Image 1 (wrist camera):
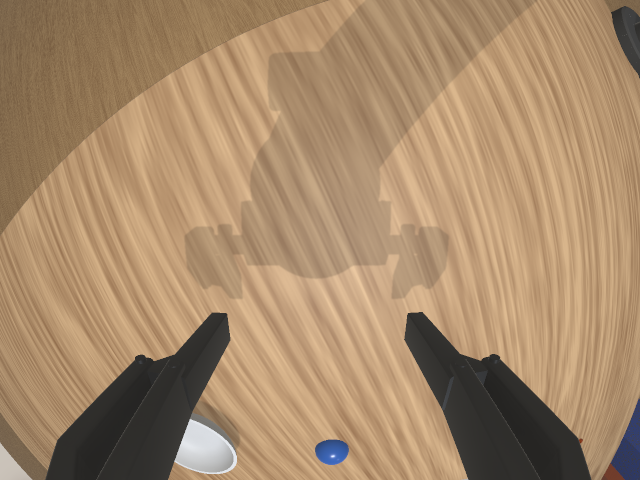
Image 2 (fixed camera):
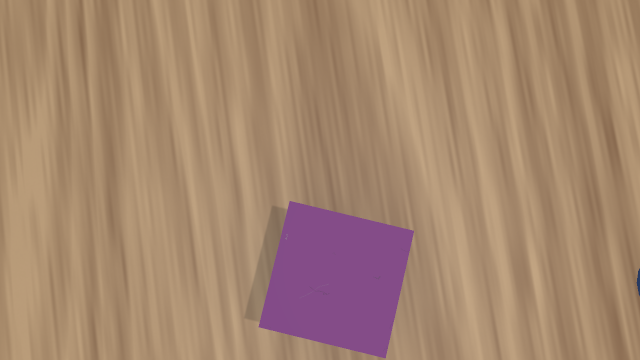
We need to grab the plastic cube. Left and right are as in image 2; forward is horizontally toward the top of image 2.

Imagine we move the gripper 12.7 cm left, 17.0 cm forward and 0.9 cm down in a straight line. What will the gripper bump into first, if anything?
The plastic cube
